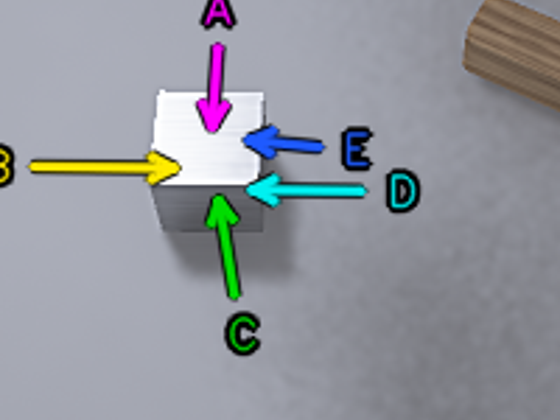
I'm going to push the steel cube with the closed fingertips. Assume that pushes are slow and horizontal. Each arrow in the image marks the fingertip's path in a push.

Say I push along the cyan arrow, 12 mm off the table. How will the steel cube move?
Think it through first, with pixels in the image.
The push goes from (361, 191) to (252, 189).
In the image, it goes mostly left.
The center of mass is at (212, 162). Projected to the push's height, it's at (213, 169).
The push's line passes below the center of mass.
Pushing left, below the center of mass, turns it clockwise.
Answer: It slides, and turns clockwise by about 10° (seen from above).
